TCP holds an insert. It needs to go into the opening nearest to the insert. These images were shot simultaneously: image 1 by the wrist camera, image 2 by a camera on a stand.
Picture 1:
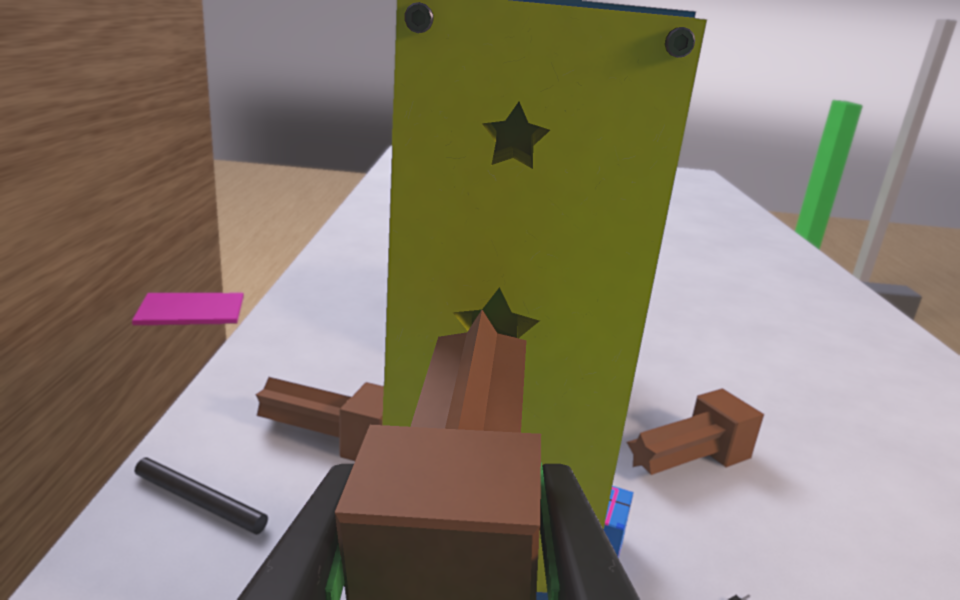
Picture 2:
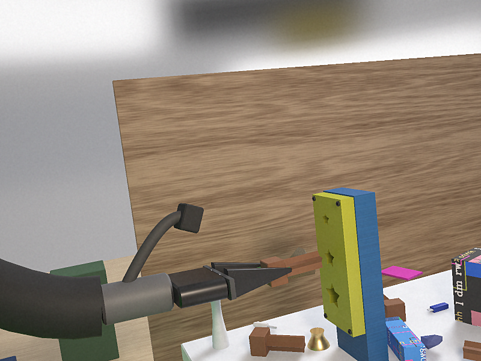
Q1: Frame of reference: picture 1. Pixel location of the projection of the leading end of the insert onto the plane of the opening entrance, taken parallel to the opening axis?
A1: (483, 327)
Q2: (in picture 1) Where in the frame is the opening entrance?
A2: (494, 329)
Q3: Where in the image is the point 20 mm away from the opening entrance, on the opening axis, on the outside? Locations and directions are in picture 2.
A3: (316, 261)
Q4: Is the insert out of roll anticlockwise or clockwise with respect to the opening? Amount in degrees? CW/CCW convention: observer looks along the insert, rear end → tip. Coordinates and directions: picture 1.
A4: Anticlockwise, 5°
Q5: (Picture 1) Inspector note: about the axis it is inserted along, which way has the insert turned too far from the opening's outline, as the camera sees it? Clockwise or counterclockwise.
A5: counterclockwise
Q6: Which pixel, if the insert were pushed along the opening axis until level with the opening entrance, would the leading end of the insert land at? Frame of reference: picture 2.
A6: (328, 257)
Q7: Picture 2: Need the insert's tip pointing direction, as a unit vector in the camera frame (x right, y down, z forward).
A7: [0.94, -0.19, 0.27]
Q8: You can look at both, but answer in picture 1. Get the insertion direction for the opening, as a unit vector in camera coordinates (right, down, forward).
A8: [0.04, -0.39, 0.92]
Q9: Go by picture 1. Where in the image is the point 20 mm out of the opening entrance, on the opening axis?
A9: (493, 363)
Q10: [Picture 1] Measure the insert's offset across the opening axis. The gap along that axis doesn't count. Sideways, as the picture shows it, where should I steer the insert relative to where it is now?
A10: Further right
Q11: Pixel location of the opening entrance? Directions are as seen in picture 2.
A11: (329, 257)
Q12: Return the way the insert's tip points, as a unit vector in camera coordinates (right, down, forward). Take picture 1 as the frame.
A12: [0.09, -0.43, 0.90]
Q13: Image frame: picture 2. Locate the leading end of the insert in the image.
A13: (319, 259)
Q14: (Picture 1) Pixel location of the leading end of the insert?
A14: (482, 351)
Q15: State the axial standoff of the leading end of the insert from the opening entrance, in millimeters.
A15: 14 mm
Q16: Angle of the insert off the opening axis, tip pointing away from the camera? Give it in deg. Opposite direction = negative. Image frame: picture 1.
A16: -2
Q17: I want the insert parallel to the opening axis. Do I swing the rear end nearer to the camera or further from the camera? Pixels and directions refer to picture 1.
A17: Nearer
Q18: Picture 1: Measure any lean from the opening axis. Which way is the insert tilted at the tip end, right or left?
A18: Right
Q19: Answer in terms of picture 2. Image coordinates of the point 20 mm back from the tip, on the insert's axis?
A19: (305, 263)
